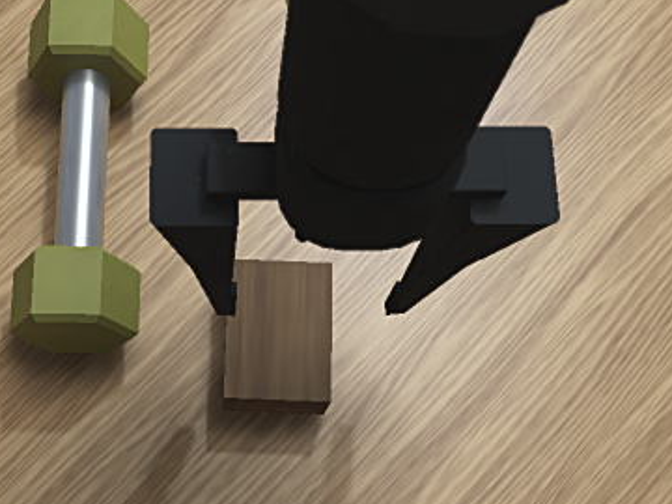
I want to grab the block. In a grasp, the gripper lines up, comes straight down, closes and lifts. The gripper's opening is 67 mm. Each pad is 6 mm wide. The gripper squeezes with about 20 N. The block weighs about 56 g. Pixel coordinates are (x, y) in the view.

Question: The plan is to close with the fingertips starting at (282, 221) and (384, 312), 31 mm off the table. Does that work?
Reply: No
